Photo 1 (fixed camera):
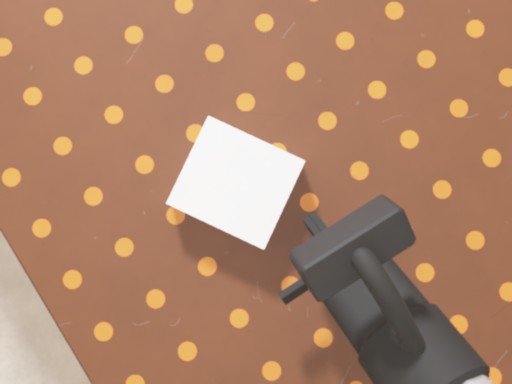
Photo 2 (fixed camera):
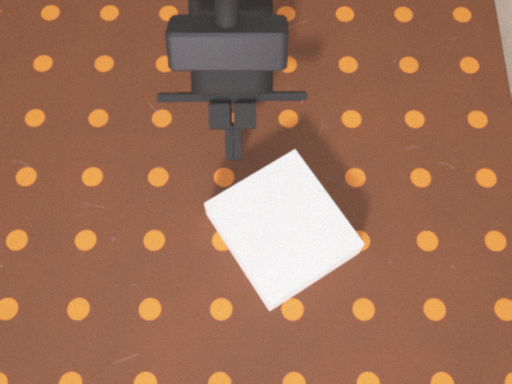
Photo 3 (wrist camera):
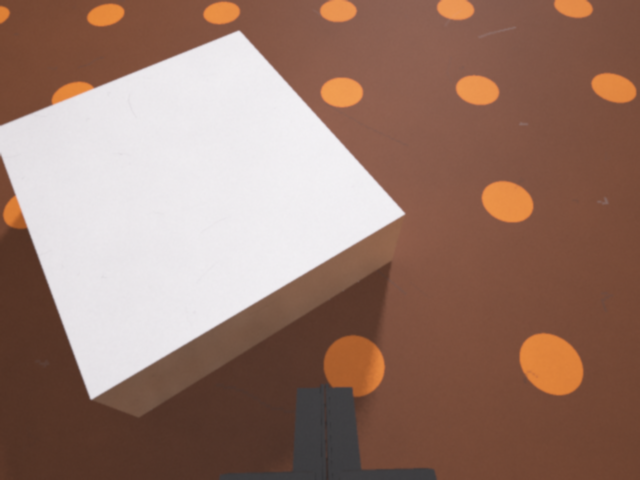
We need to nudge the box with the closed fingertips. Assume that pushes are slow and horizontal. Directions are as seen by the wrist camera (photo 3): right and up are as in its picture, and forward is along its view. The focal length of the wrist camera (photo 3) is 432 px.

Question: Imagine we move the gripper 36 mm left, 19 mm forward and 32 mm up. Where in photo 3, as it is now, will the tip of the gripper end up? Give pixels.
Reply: (187, 261)

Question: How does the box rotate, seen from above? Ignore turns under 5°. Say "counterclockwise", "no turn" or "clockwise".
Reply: clockwise
